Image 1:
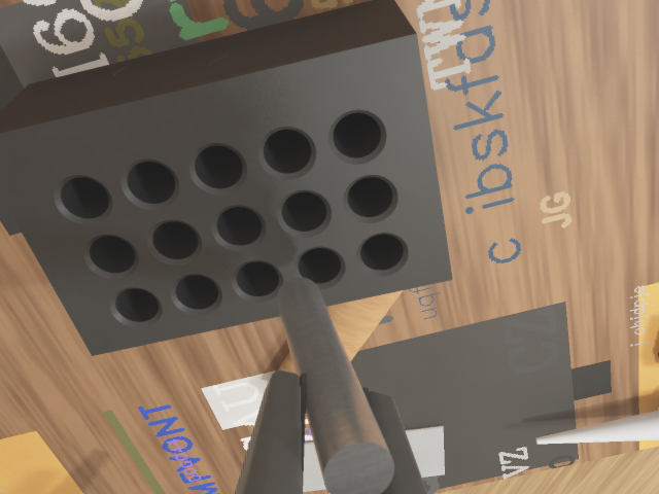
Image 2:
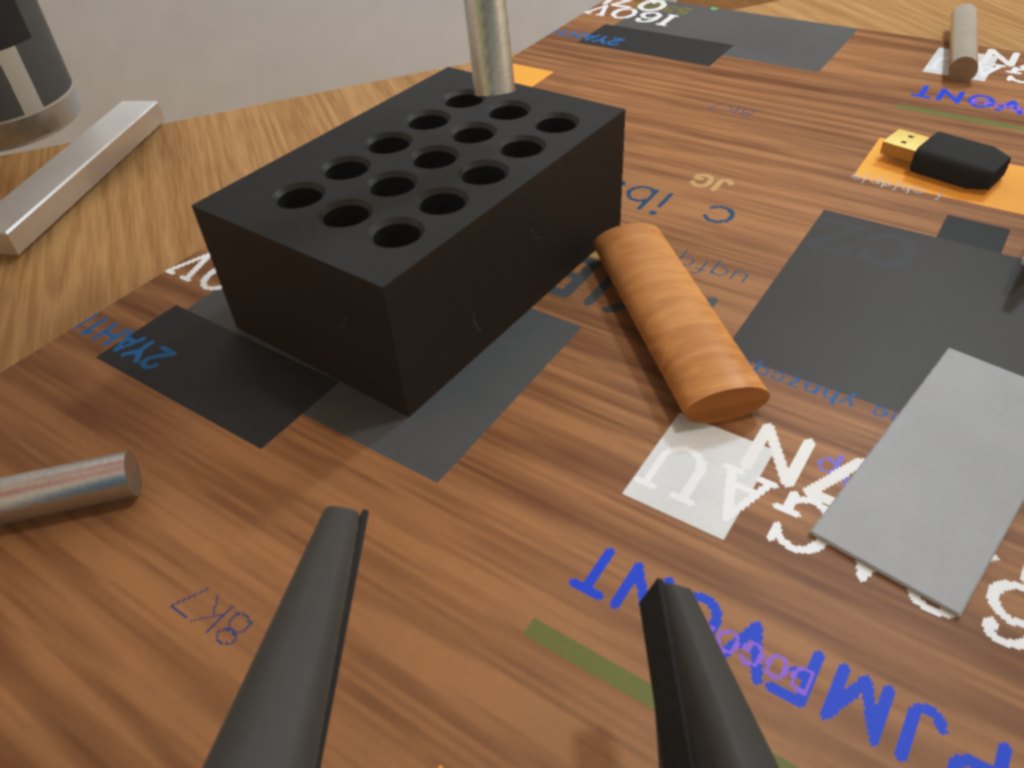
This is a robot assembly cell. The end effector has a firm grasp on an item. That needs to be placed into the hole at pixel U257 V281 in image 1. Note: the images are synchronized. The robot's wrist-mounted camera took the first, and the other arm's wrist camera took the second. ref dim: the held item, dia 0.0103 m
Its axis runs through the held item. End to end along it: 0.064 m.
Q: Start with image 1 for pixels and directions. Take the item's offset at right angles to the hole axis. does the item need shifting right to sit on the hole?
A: no
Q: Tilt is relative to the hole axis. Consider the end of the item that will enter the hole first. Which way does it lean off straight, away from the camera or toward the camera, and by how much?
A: Away from the camera, 14°
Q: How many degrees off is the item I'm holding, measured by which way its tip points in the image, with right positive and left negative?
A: -6°
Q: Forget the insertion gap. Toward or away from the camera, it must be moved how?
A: Away from the camera
